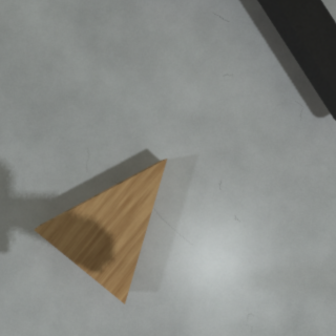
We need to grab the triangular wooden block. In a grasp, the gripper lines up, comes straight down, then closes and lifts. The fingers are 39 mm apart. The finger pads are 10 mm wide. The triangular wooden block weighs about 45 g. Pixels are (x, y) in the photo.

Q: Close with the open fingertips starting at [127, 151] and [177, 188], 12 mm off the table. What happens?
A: It's held firmly, and lifts cleanly.
